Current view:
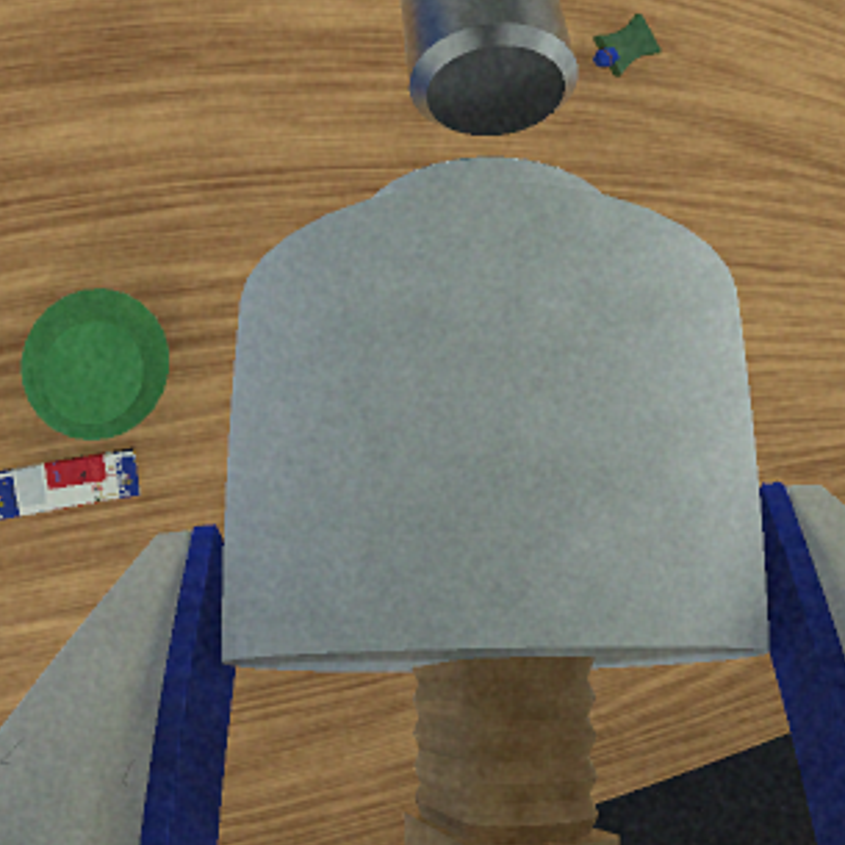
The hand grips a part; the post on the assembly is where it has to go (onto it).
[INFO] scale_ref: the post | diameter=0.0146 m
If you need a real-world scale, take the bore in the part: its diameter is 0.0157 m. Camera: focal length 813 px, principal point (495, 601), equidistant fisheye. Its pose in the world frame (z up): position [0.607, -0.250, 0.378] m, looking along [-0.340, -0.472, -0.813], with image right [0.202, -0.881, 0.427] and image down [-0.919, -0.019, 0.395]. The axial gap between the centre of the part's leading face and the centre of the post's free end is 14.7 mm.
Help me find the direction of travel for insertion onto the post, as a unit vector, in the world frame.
[0.83, 0.06, -0.55]

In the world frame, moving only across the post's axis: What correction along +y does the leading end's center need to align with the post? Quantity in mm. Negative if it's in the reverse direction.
-2.1

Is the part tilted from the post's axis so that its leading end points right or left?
right

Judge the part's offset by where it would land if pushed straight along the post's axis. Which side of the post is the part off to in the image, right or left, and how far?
Left, 2.5 mm

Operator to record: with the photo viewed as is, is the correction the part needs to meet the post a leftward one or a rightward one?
Rightward

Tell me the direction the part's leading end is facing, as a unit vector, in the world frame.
[0.87, -0.02, -0.49]

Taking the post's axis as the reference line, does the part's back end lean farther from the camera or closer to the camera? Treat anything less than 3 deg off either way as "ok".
ok

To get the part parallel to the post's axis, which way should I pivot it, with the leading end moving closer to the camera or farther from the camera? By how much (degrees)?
0 deg

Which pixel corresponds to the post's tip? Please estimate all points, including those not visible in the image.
(496, 93)

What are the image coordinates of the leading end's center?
(487, 231)

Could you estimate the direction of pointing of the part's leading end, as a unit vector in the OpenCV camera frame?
[-0.02, -0.99, 0.12]

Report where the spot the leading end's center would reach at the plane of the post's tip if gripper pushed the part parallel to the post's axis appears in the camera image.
(467, 96)

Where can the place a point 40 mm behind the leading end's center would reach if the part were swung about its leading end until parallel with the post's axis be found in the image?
(559, 771)
